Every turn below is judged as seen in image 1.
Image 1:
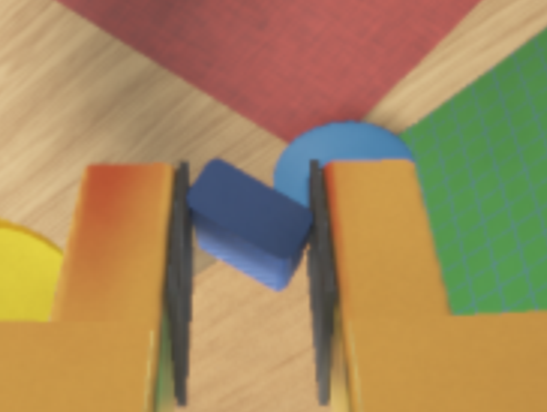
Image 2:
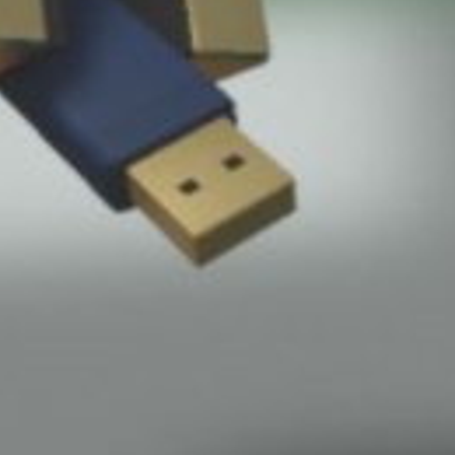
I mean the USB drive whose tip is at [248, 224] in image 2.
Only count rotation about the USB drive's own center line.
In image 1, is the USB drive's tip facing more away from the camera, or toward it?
Away

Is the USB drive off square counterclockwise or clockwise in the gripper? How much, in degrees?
Clockwise, 31 degrees
